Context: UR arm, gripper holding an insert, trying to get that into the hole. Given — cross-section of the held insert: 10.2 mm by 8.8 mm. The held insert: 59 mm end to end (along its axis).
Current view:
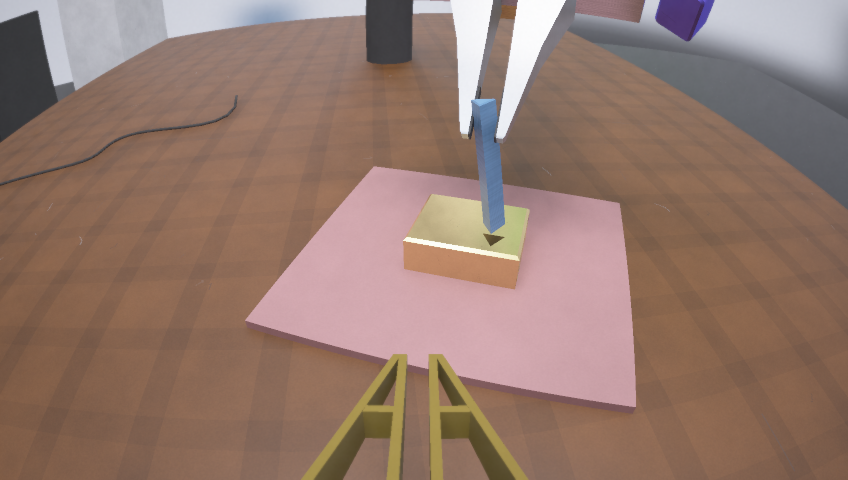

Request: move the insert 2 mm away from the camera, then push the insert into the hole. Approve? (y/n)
No. Swing the insert's top 9° right, pivoting on its bottom. Then make that move, and slide it straight in.
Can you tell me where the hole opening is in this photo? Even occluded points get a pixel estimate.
(492, 238)
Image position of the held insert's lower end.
(493, 228)
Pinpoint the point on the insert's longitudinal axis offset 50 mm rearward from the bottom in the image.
(484, 122)
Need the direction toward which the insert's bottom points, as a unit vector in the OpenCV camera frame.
[0.14, 0.83, 0.53]
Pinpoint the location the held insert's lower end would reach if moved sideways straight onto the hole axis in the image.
(494, 226)
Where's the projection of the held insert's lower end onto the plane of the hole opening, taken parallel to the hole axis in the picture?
(491, 240)
